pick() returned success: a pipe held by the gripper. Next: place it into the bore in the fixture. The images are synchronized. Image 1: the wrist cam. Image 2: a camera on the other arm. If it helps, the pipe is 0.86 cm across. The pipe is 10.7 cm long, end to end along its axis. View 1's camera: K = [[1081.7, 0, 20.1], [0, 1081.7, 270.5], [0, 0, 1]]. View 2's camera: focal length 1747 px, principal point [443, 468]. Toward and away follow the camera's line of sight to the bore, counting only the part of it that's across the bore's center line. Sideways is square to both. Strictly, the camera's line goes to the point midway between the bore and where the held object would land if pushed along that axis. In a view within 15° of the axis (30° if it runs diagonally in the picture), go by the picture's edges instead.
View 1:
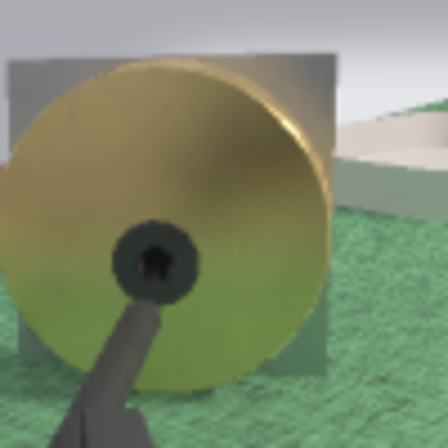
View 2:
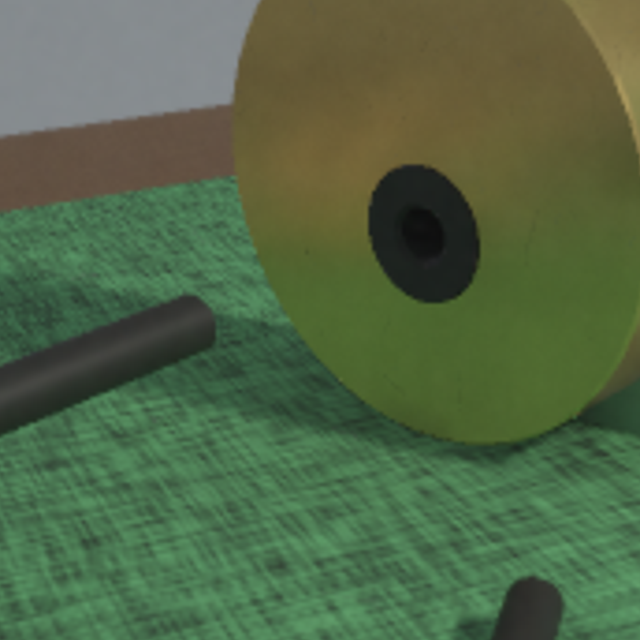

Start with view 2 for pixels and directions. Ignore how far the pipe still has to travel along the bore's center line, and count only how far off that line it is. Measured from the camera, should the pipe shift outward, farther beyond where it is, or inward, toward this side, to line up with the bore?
Outward
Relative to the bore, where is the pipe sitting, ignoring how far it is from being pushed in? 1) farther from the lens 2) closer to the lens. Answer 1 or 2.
2
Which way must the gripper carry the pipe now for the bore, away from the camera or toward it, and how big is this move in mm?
Away from the camera, 5.7 mm.
